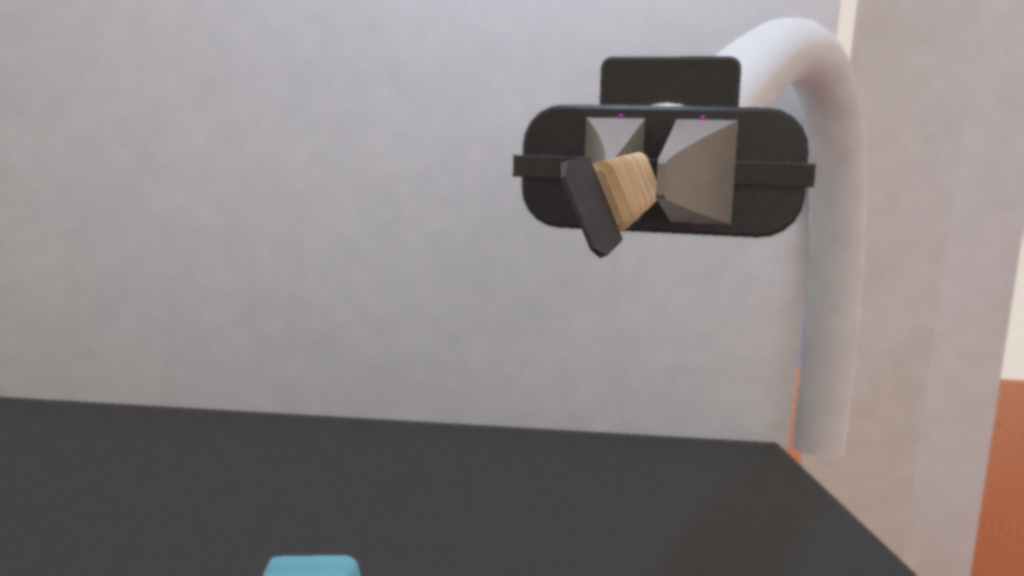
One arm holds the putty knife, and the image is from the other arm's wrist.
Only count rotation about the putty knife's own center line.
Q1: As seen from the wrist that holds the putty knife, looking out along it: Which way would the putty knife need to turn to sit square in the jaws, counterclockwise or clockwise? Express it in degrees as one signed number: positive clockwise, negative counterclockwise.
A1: -25
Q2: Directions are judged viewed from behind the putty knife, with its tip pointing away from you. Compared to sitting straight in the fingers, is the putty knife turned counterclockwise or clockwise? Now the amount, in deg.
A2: Clockwise, 25°
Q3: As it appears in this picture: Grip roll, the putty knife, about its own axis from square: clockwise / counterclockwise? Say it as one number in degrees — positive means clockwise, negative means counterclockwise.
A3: -25
